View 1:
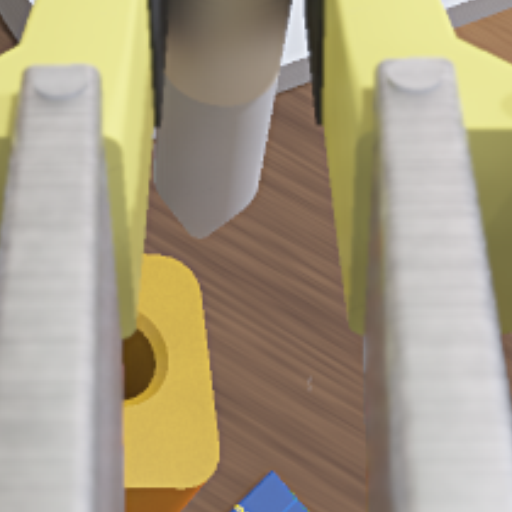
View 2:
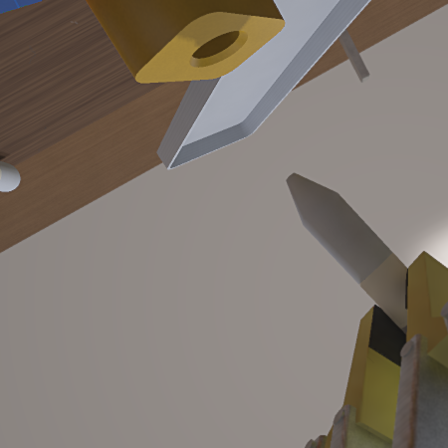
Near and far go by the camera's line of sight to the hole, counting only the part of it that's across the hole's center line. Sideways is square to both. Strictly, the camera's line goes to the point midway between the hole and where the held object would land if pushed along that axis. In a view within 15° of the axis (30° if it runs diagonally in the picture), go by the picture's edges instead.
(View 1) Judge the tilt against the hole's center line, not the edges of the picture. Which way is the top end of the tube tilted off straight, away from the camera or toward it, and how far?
Toward the camera, 8 degrees
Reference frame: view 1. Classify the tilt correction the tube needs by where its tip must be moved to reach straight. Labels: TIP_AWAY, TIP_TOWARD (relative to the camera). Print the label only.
TIP_TOWARD
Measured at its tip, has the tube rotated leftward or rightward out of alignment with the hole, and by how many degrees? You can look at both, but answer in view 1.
Rightward, 13°
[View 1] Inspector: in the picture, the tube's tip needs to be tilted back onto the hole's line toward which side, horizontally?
Left
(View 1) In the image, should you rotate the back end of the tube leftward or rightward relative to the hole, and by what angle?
Rightward, 13°
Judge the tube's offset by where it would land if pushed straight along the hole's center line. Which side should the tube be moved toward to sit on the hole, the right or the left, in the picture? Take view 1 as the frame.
left
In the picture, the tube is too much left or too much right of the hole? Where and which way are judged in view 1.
Too much right
